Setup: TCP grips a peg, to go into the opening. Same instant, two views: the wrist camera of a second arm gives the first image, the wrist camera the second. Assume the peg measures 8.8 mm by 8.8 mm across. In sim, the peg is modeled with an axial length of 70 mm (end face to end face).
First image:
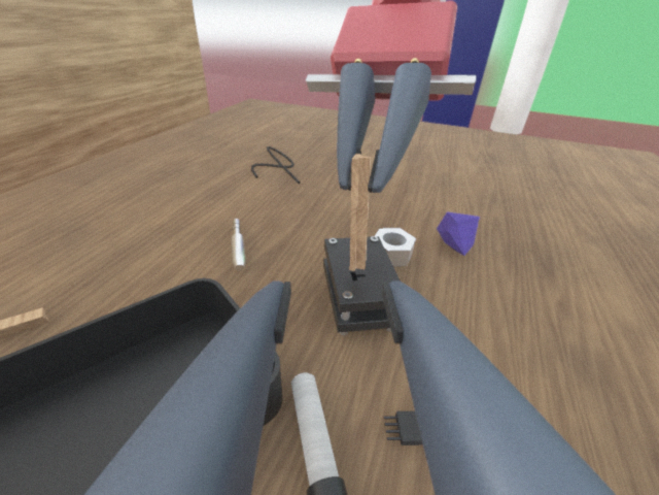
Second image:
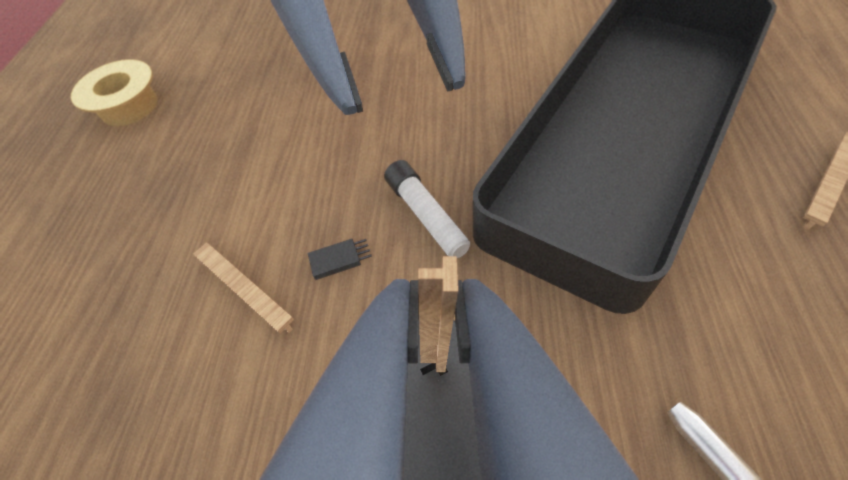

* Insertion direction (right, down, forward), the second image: [0.08, 0.55, 0.83]
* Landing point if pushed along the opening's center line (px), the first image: x=357, y=275
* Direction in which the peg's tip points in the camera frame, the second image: [0.00, 0.51, 0.86]
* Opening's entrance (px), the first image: x=358, y=275
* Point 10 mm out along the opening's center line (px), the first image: x=359, y=263
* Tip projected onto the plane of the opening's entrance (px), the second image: x=433, y=366
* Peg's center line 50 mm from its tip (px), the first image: x=360, y=193
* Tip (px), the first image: x=358, y=267
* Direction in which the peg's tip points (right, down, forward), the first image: [0.02, 0.85, 0.53]
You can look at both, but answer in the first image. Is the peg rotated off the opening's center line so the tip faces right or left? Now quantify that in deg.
Right, 4 degrees
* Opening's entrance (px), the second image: x=432, y=366
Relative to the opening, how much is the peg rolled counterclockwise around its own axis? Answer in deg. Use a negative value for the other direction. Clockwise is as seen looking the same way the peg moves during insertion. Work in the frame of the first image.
-26
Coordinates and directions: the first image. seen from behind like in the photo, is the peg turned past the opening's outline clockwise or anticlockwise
clockwise
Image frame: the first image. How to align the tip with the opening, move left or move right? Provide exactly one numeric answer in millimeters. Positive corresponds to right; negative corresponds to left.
1
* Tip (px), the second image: x=432, y=359
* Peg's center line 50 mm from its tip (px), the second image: x=435, y=306
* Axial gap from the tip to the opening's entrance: 7 mm
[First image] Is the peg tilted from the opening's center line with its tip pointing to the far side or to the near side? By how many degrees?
Near side, 4 degrees
